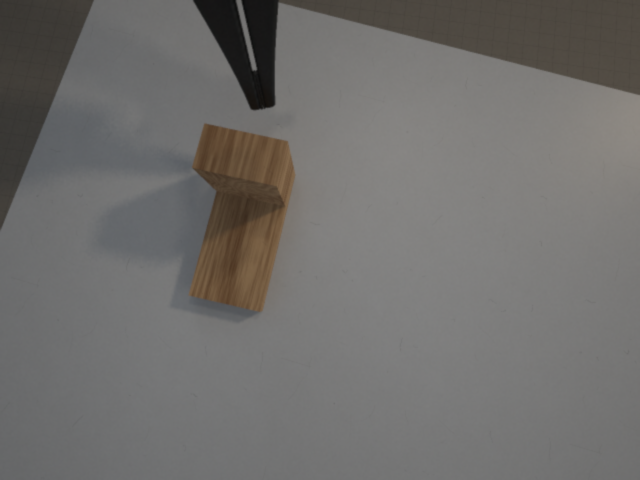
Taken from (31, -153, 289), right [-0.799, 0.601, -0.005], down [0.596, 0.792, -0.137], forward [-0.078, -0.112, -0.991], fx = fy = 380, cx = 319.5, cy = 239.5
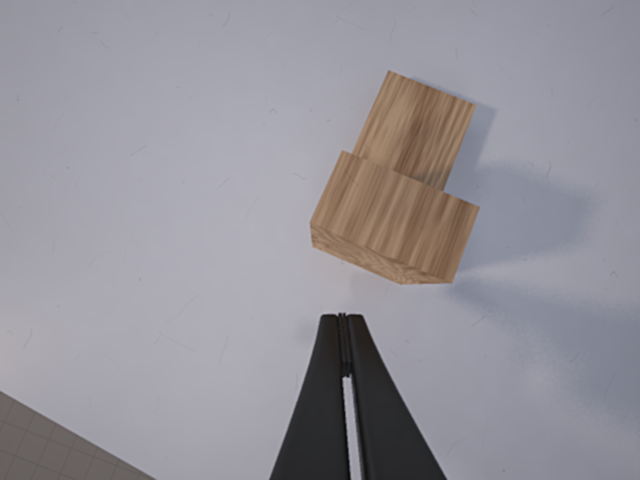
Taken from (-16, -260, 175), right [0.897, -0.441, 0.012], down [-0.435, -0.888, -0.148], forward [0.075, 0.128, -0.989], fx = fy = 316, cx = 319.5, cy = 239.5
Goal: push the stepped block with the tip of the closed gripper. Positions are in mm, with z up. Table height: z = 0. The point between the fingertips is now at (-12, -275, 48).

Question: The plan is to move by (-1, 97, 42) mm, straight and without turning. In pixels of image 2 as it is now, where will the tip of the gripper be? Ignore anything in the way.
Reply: (204, 36)

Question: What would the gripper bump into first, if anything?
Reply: The stepped block
